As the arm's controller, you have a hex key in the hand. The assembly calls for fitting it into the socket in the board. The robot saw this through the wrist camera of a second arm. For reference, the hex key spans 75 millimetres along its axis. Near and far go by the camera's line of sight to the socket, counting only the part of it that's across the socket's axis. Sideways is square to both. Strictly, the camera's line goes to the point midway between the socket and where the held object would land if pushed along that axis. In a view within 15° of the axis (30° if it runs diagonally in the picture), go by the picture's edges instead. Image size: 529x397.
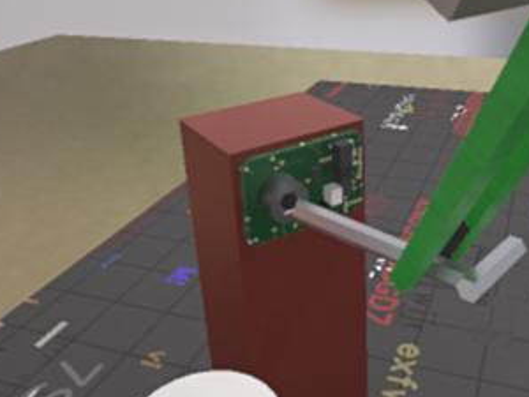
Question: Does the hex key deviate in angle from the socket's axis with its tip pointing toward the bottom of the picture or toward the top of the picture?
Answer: Down
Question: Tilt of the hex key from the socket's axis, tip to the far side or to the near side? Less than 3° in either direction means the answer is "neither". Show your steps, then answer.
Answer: If it were straight, the hex key would be seen about 40° from end-on
It's seen about 50° from end-on
Its tail end leans 50 - 40 = 10° to the far side, so its tip points to the near side
So: Near side
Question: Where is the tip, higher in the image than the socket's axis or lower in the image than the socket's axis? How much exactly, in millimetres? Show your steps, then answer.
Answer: Tip at (299, 210), socket at (290, 202)
Gap along the axis ≈ 6.3 mm
Pushed straight in, it lands at (290, 204)
Its miss has a component of 1.0 px toward the bottom of the picture
Scale that way ≈ 2.75 px/mm
Offset = 1.0 / 2.75 = 0.4 mm
So: Lower, 0.4 mm
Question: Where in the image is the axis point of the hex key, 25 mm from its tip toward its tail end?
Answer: (352, 232)
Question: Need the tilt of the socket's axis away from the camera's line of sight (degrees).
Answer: 39°
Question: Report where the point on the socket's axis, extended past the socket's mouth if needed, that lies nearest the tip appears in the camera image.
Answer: (299, 208)
